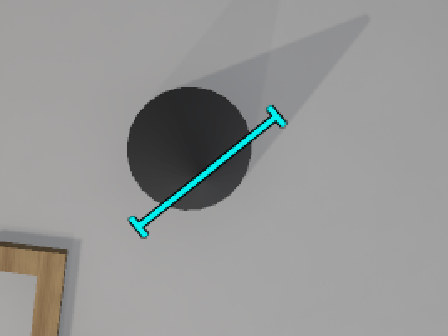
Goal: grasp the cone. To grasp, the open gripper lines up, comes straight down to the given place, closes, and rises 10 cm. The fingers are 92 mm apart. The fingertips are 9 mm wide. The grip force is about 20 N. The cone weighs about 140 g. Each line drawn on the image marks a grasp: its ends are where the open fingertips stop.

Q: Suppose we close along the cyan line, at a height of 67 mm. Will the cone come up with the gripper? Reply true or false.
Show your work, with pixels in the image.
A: Open fingertips: (138, 226) and (276, 116)
Way in: clear.
The fingers overlap it by 26 mm from their tips.
Width at the pads: 24 mm
Once gripped, the pads press on it about 25° from head-on.
Weight: about 140 g
Center of mass: (192, 155), 4 mm horizontally from the middle of where it's gripped
The pads can hold that.
Answer: true
